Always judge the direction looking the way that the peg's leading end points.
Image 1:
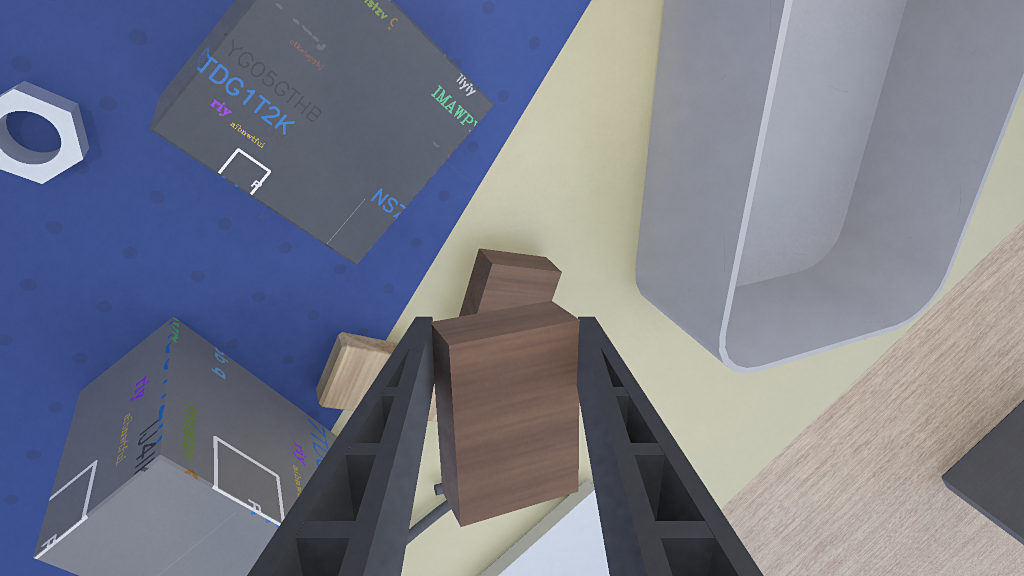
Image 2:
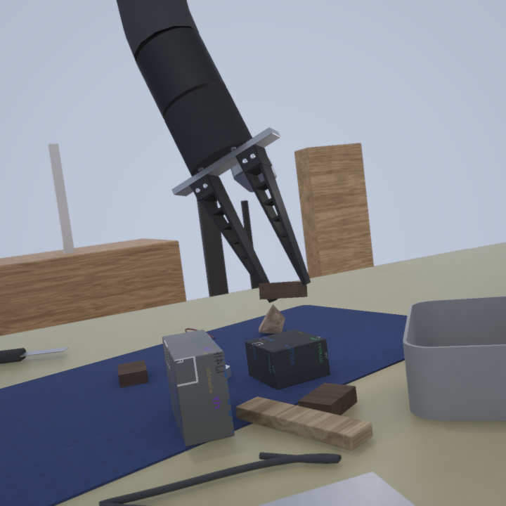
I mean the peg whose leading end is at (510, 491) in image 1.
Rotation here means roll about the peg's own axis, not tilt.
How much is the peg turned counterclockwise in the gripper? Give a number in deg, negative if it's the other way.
23
